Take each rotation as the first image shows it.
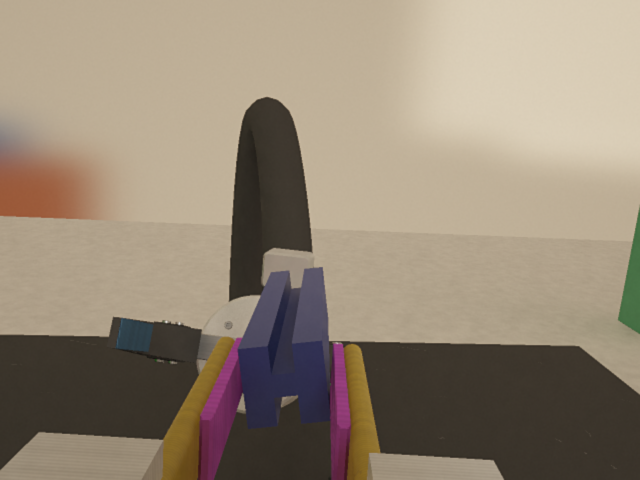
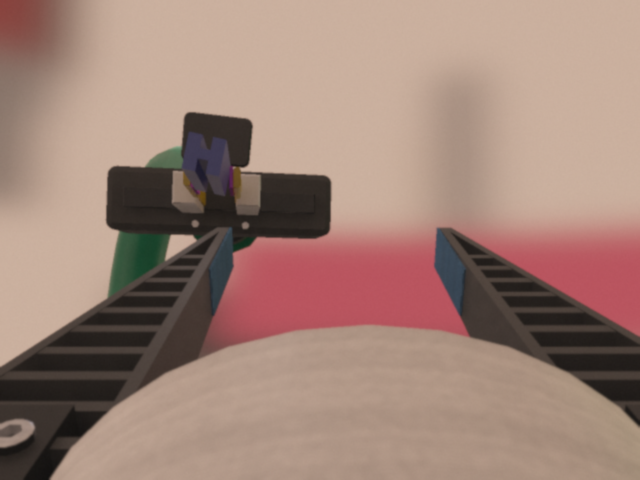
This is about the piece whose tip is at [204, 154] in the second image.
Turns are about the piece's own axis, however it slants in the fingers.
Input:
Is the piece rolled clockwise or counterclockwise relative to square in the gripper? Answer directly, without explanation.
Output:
counterclockwise
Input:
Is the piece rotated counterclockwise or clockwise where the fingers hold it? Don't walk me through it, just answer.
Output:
counterclockwise
